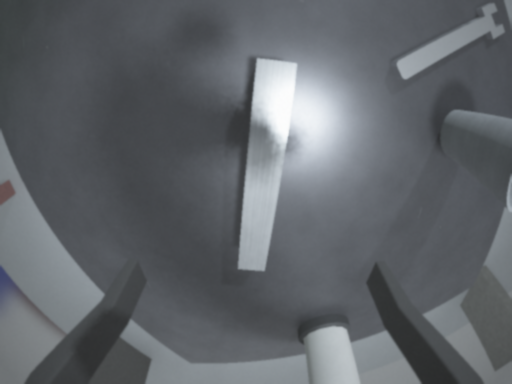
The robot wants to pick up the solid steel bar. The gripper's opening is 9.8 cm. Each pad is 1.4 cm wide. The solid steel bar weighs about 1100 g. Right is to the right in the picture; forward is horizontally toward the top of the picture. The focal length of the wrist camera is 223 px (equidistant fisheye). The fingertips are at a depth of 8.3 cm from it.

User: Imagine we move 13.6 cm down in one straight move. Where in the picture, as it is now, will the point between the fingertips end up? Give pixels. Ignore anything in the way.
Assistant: (257, 161)

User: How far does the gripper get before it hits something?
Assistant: About 12.2 cm
